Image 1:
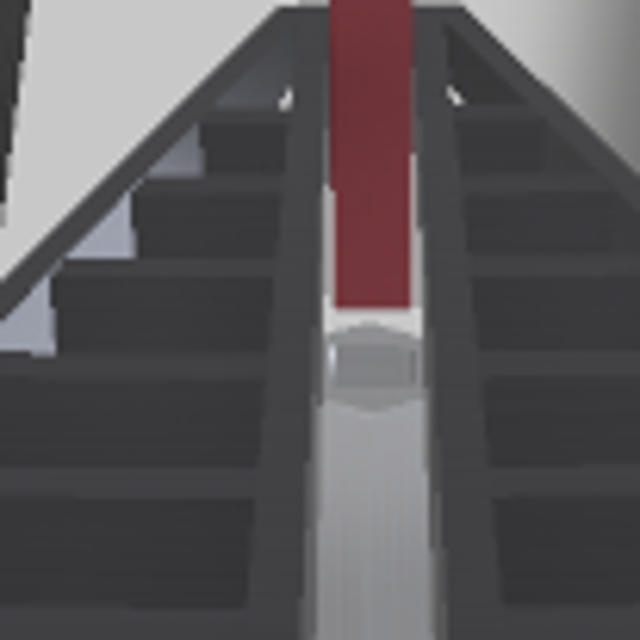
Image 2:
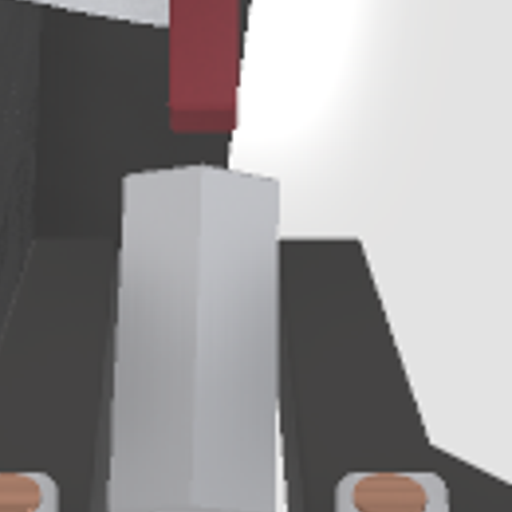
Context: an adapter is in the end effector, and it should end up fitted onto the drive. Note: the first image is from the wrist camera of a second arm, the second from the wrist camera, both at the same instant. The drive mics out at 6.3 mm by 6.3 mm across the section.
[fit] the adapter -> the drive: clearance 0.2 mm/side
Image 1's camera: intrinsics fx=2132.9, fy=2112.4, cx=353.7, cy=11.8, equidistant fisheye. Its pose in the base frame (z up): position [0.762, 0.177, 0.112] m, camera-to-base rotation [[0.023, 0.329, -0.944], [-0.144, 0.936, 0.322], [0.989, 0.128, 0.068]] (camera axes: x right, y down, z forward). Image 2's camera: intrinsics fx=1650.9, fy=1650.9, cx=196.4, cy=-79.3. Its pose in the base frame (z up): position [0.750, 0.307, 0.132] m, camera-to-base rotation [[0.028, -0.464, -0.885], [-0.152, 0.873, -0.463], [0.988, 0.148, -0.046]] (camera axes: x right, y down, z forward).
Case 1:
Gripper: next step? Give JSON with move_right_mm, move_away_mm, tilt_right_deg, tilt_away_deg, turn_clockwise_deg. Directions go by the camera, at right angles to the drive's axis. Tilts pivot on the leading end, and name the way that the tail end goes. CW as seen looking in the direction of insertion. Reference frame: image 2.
{"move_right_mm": 0.2, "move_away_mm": 0.0, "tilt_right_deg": 2, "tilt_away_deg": -2, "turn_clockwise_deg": 0}
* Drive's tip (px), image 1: [372, 296]
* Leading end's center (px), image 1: [371, 366]
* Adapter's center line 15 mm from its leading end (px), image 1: [366, 514]
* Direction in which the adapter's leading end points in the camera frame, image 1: [0.02, -0.93, -0.36]
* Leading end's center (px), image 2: [202, 189]
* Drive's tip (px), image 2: [203, 120]
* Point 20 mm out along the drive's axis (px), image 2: [204, 340]
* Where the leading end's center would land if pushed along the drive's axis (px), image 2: [201, 120]
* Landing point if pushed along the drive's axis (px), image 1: [370, 296]
